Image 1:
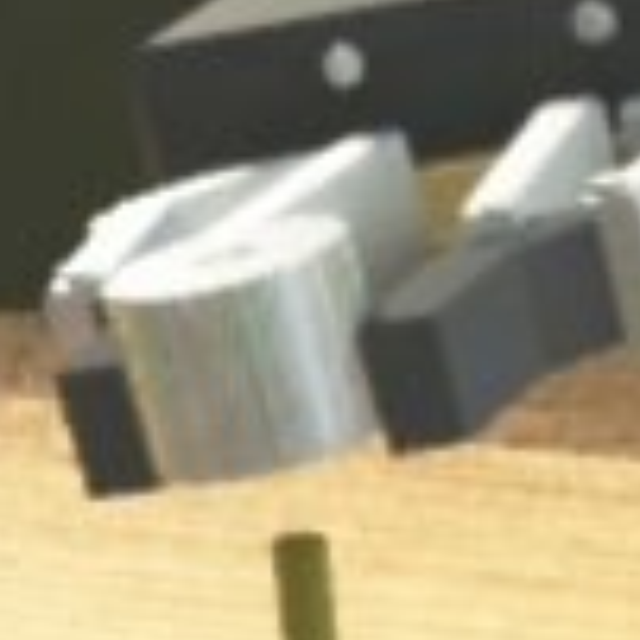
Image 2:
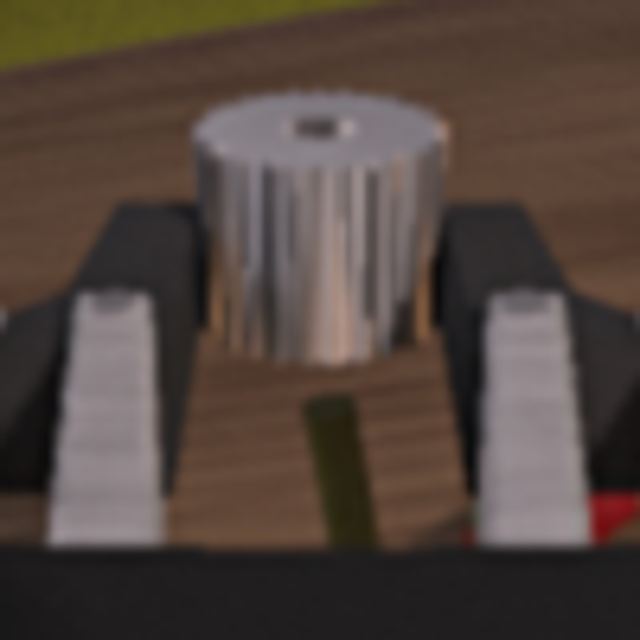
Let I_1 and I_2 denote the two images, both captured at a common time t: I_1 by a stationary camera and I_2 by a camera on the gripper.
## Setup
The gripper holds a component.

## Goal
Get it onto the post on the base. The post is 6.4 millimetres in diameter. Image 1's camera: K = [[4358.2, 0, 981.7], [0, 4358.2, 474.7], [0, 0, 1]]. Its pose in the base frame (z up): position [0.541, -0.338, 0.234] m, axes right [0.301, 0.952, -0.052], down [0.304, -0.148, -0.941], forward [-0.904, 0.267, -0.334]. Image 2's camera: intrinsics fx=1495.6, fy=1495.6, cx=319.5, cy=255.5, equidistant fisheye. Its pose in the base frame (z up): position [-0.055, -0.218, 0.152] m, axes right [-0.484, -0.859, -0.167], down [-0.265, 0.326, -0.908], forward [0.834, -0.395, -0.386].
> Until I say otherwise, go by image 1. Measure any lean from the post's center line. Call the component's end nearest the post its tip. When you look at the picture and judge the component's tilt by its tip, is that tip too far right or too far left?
The tip is too far right.

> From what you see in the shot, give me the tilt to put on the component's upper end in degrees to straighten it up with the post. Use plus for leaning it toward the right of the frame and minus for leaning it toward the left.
9°

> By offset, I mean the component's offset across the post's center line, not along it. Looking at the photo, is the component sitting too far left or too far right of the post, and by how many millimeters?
Too far left, 1.2 mm

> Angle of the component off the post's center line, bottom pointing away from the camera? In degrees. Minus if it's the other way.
-4

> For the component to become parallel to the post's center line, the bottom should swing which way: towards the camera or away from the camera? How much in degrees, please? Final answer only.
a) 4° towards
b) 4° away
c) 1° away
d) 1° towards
b
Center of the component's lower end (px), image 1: (276, 442)
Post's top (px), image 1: (298, 540)
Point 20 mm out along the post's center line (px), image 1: (279, 369)
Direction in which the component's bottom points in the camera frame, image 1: [0.21, 0.93, 0.30]
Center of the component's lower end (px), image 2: (320, 311)
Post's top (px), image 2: (328, 406)
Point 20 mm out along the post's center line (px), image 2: (298, 248)
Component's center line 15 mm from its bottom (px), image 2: (320, 186)
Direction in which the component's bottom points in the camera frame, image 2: [0.00, 0.92, 0.39]
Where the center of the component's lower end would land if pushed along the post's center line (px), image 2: (336, 401)
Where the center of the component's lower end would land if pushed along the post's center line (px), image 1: (288, 542)
